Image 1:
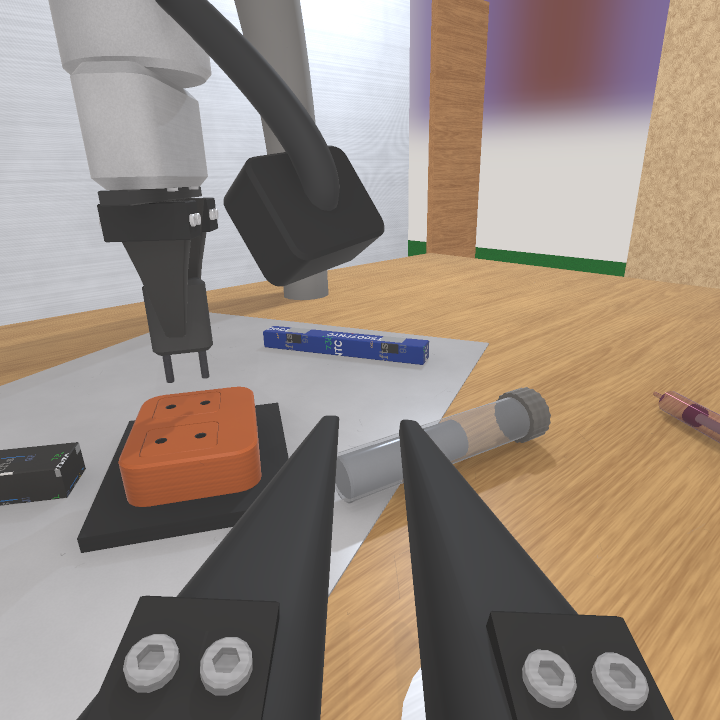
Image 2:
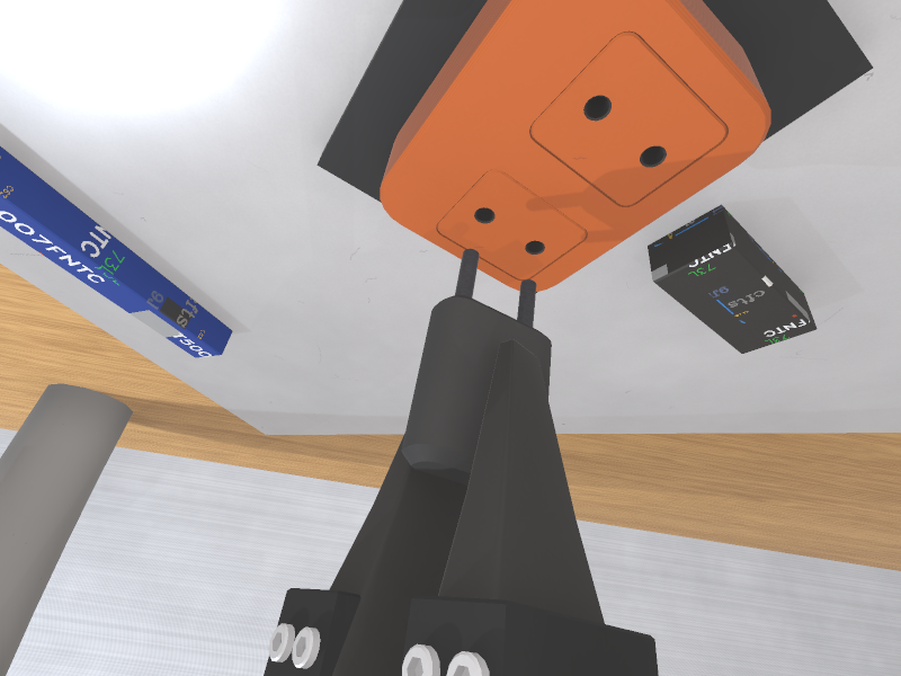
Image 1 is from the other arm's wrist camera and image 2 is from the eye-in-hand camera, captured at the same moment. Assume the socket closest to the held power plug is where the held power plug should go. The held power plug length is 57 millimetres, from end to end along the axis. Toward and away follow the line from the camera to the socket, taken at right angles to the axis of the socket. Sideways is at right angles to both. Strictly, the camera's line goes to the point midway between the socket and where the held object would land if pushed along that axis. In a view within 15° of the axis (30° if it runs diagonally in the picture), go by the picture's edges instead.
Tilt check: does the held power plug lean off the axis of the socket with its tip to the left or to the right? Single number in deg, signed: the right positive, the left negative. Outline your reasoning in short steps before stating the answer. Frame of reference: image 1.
Tip at (188, 379)
20 mm back along its center line: (183, 346)
If it were straight, that would be at (182, 346)
The difference has a component of 0.5 px to the right
At about 1.9 px/mm, that's 0.5 / 1.9 = 0.3 mm
Its rear end leans asin(0.3 / 20) = 1° that way, so its tip points to the left
Answer: -1
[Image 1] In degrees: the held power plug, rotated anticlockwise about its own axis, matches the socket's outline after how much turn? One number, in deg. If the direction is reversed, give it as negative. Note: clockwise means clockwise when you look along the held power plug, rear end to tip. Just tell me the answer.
-4
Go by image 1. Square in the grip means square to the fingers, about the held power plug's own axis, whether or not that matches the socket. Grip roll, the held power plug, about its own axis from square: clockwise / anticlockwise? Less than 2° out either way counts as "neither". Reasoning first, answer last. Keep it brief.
Across its tip, its midline runs from (166, 382) to (209, 377)
Square in the fingers, that would run from (168, 380) to (208, 379)
So it's rolled about 15° anticlockwise
Answer: Anticlockwise
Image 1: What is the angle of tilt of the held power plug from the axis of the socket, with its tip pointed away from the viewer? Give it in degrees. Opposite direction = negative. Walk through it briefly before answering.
If it were straight, the held power plug would be seen about 69° from end-on
It's seen about 72° from end-on
Its rear end leans 72 - 69 = 3° away from the viewer, so its tip points toward the viewer
Answer: -3
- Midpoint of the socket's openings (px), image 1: (188, 404)
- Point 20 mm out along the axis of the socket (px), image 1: (182, 372)
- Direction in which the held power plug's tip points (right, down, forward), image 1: [0.04, 0.96, 0.29]
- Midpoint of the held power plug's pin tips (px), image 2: (500, 268)
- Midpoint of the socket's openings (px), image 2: (510, 232)
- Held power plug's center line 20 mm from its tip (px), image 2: (492, 331)
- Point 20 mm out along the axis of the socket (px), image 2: (506, 285)
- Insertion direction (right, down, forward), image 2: [0.12, -0.83, 0.54]
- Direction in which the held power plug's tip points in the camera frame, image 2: [0.16, -0.85, 0.50]
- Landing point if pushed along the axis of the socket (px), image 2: (504, 228)
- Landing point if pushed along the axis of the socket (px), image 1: (192, 404)
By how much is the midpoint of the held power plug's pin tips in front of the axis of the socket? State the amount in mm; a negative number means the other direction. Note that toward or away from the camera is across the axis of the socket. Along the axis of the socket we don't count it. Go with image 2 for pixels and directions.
1.3
